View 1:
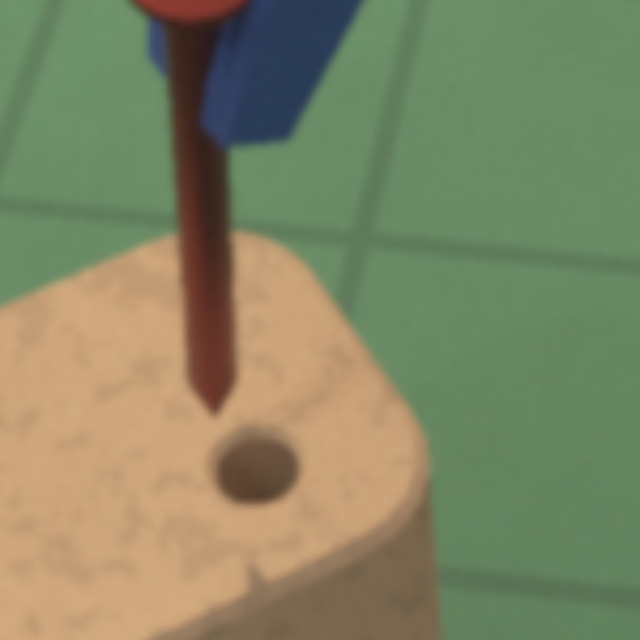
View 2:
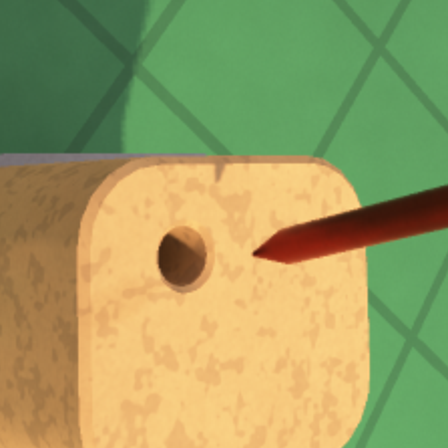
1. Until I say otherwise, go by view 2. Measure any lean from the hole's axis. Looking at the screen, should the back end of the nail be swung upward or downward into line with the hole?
downward
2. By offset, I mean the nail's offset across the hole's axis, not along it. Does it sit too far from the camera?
Yes.
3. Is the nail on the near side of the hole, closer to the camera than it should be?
No
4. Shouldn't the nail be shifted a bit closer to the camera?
Yes
